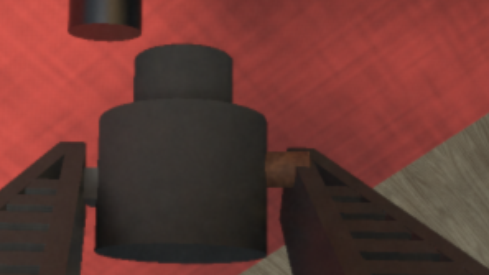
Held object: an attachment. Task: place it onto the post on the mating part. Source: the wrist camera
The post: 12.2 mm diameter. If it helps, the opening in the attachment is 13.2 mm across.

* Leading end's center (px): [183, 60]
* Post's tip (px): [104, 32]
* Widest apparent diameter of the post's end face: 74 px
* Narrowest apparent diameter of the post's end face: 18 px
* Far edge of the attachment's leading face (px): [181, 75]
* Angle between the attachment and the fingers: 51.5 degrees
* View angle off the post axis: 75.9 degrees
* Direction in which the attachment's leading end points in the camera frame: [0.03, -0.98, 0.22]
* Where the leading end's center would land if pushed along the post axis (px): [183, 44]
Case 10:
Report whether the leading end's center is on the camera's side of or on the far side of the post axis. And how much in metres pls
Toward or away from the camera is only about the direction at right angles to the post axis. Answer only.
Far side, 0.0067 m
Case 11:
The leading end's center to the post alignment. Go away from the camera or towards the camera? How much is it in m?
Towards, 0.0067 m
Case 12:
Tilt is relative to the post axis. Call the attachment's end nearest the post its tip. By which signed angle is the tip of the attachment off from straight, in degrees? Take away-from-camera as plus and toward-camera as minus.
+6.8°
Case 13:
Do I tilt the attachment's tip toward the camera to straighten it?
Yes.
